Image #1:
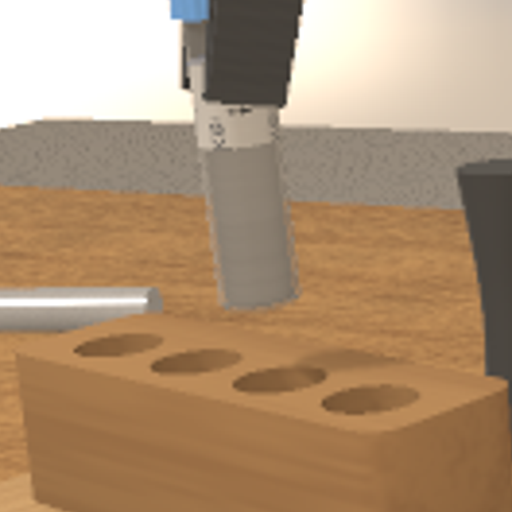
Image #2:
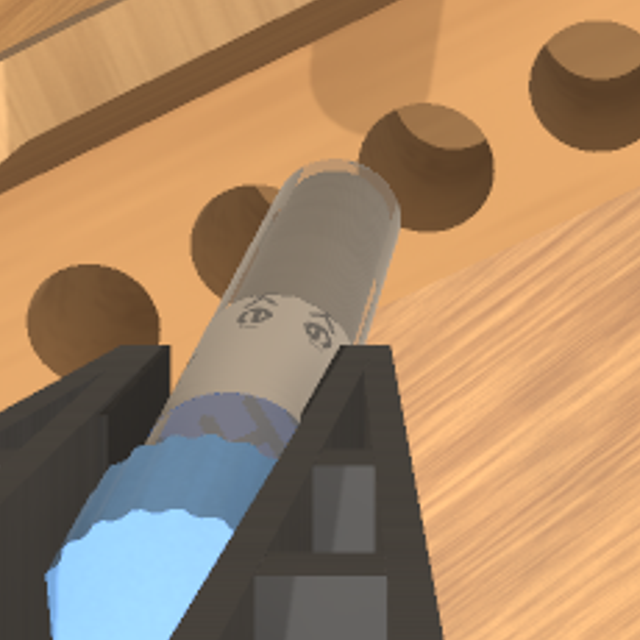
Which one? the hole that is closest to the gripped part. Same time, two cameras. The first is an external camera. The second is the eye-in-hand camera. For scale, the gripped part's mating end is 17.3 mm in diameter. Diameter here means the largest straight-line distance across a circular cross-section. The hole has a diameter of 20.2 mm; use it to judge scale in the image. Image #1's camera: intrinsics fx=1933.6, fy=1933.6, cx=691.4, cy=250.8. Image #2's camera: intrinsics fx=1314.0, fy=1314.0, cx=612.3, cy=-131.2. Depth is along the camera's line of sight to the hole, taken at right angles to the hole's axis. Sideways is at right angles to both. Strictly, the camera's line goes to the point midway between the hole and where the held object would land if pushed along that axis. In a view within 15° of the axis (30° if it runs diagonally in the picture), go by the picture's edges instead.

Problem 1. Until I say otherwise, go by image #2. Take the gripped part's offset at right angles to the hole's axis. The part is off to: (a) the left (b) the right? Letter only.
a
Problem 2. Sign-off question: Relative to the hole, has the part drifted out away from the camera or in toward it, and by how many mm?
Out away from the camera, 4.1 mm
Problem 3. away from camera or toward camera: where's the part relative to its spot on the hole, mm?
away from camera, 4.1 mm
